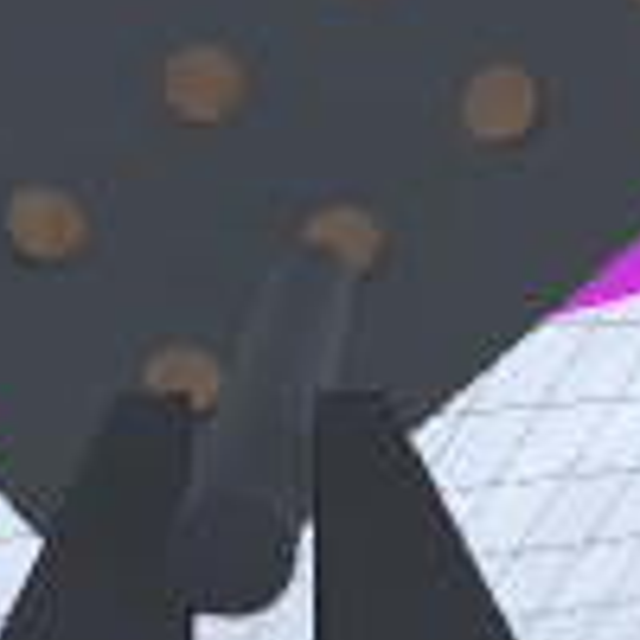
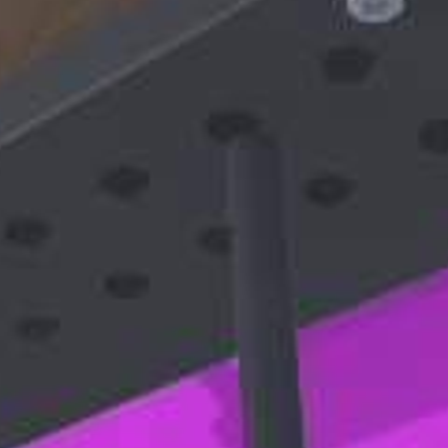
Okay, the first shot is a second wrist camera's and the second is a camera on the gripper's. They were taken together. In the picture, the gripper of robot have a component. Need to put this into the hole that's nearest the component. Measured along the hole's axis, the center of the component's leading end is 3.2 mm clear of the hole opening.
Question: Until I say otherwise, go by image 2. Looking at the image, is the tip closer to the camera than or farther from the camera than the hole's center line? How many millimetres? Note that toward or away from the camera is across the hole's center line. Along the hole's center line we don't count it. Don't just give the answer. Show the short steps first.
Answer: Tip at (254, 148), hole at (233, 127)
Gap along the axis ≈ 3.2 mm
Pushed straight in, it lands at (255, 117)
Its miss has a component of 10.5 px closer to the camera
Scale that way ≈ 7.12 px/mm
Offset = 10.5 / 7.12 = 1.5 mm
Answer: closer, 1.5 mm
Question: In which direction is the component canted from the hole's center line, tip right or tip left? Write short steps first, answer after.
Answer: Tip at (254, 148)
20 mm back along its center line: (268, 359)
If it were straight, that would be at (252, 363)
The difference has a component of 15.8 px right
At about 12.93 px/mm, that's 15.8 / 12.93 = 1.2 mm
Its rear end leans asin(1.2 / 20) = 3° that way, so its tip points left
Answer: left
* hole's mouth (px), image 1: (342, 248)
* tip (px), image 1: (312, 279)
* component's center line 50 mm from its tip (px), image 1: (264, 443)
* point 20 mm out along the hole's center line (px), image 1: (354, 288)
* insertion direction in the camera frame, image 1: [-0.02, -0.15, 0.99]
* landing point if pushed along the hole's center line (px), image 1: (311, 272)
